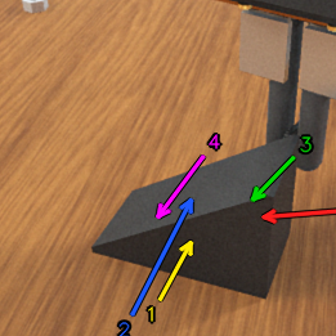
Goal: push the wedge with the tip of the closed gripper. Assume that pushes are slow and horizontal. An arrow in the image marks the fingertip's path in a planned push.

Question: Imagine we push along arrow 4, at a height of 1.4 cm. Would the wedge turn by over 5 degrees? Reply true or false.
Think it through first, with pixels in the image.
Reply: The push goes from [202, 156] to [158, 216].
In the image, it goes mostly down.
The center of mass is at [217, 217]. Projected to the push's height, it's at [217, 222].
The push's line passes left of the center of mass.
Pushing down, left of the center of mass, turns it counterclockwise.
Answer: true
